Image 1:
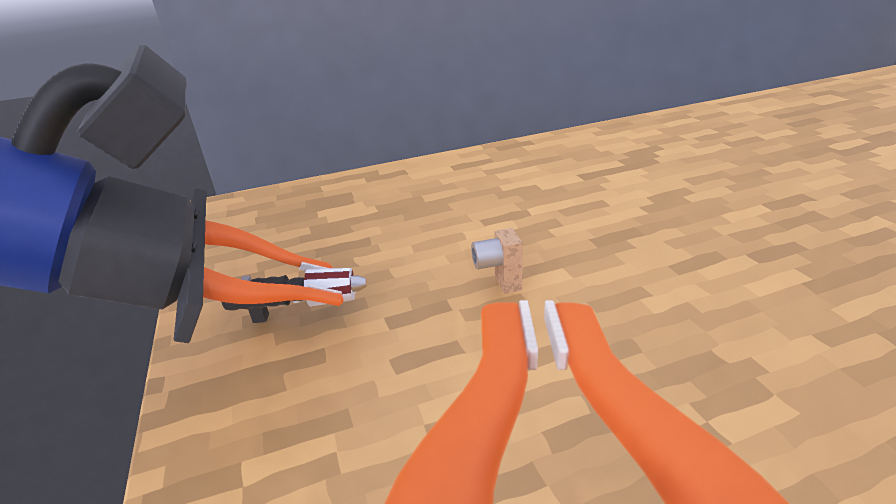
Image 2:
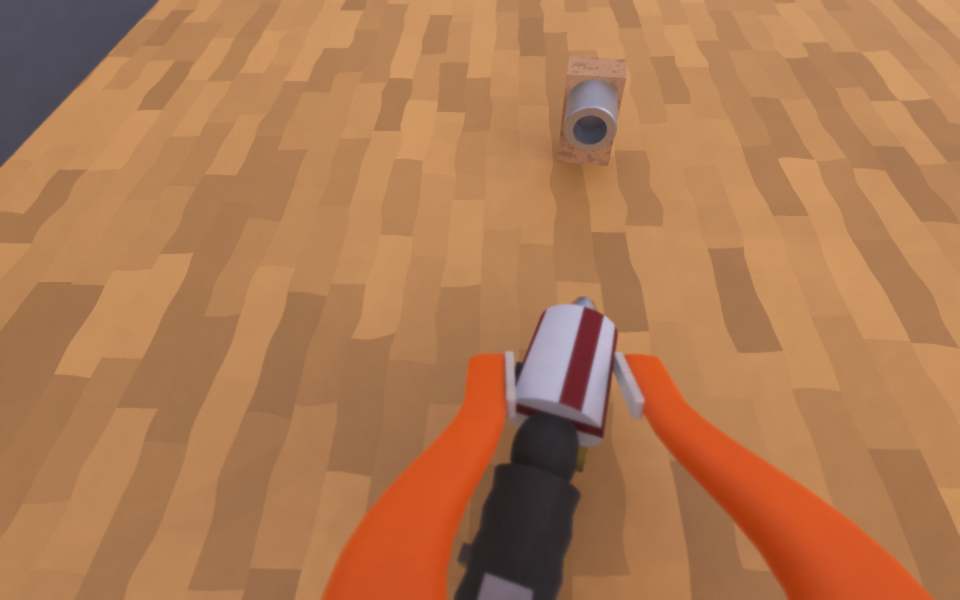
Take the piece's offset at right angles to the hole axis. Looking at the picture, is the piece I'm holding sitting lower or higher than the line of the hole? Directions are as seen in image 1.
lower

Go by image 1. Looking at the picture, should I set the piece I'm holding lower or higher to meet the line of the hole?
higher

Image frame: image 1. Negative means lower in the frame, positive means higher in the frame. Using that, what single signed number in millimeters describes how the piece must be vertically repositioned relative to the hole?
+4.2 mm

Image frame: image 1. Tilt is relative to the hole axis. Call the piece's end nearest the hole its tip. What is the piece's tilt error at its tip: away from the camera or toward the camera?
The tip is off by 8° toward the camera.

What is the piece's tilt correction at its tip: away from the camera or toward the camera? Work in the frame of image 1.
The tip needs 8° away from the camera.

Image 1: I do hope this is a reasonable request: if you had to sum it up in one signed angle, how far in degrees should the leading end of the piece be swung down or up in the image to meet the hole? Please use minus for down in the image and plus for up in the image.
+4°

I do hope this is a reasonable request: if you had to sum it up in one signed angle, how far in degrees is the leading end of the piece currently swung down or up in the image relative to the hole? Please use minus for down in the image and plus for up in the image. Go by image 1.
-4°

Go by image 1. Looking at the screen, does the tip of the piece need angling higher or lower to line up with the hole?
Higher
